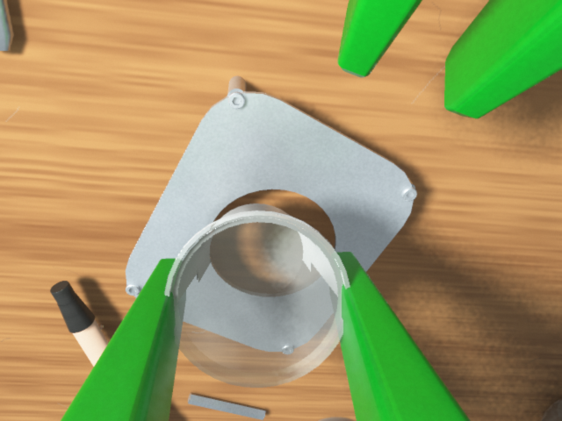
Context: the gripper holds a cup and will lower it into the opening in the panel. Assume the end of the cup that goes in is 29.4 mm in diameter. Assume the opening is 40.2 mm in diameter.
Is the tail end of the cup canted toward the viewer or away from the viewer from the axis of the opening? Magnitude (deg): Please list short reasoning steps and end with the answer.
Leading end at (256, 252)
30 mm back along its center line: (258, 289)
If it were straight, that would be at (258, 323)
The difference has a component of 29.3 px toward the viewer
At about 3.26 px/mm, that's 29.3 / 3.26 = 9.0 mm
Its tail end leans asin(9.0 / 30) = 17° that way, so its leading end points away from the viewer
So: toward, 17 degrees
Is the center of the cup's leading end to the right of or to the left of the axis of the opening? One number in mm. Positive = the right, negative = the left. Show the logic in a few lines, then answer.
Leading end at (256, 252), opening at (271, 246)
Gap along the axis ≈ 7.5 mm
Pushed straight in, it lands at (256, 238)
Its miss has a component of 15.3 px to the left
Scale that way ≈ 3.23 px/mm
Offset = 15.3 / 3.23 = 4.7 mm
So: -4.7
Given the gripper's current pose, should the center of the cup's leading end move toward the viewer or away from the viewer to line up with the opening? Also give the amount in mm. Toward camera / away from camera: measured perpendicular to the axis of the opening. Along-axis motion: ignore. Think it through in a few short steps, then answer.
Leading end at (256, 252), opening at (271, 246)
Gap along the axis ≈ 7.5 mm
Pushed straight in, it lands at (256, 238)
Its miss has a component of 9.0 px toward the viewer
Scale that way ≈ 2.7 px/mm
Offset = 9.0 / 2.7 = 3.3 mm
So: away, 3.3 mm
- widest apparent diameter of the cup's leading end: 100 px
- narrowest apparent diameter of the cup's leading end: 95 px
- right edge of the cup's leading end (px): (306, 249)
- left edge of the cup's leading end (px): (206, 255)
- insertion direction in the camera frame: [-0.06, -0.49, 0.87]
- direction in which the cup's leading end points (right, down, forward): [-0.06, -0.20, 0.98]
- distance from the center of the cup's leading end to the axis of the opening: 5.8 mm
